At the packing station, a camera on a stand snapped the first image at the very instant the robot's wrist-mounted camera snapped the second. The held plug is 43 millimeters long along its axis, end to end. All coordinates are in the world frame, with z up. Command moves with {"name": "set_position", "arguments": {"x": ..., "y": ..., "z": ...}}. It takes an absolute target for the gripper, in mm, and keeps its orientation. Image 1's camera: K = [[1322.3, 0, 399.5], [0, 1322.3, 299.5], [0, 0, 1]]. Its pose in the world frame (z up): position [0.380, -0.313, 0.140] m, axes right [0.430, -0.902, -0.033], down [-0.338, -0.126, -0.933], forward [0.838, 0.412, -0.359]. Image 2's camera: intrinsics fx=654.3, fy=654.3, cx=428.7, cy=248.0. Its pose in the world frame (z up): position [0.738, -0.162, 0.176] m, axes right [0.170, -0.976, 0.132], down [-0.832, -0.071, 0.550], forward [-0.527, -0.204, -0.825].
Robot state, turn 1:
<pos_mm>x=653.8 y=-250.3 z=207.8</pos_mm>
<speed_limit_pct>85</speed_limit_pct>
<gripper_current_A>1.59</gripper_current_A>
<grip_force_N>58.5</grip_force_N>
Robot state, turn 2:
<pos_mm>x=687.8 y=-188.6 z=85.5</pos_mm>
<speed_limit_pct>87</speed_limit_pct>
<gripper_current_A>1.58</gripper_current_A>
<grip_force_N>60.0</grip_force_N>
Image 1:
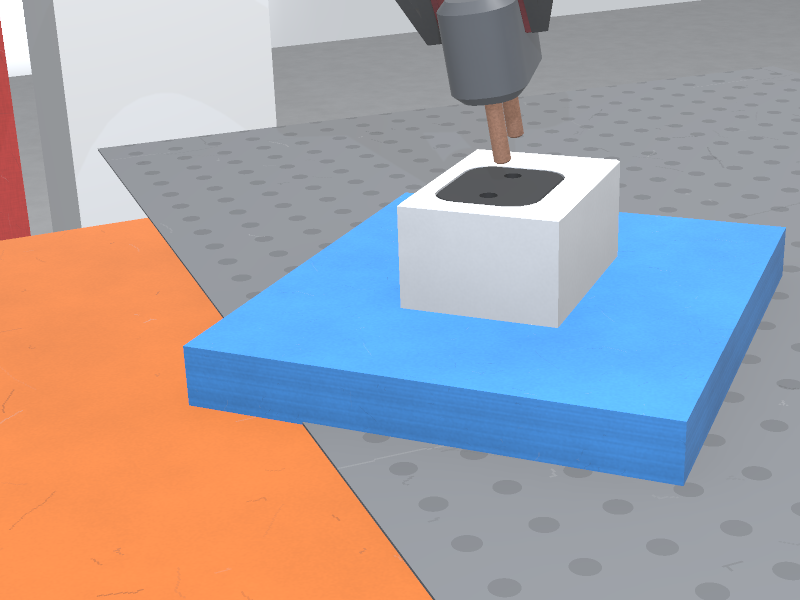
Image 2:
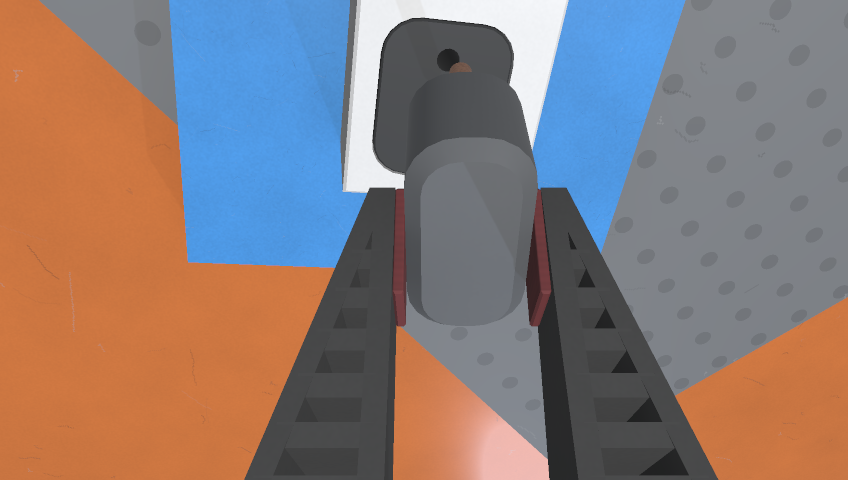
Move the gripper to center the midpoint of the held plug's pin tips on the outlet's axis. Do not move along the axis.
{"name": "set_position", "arguments": {"x": 686.4, "y": -186.7, "z": 85.5}}
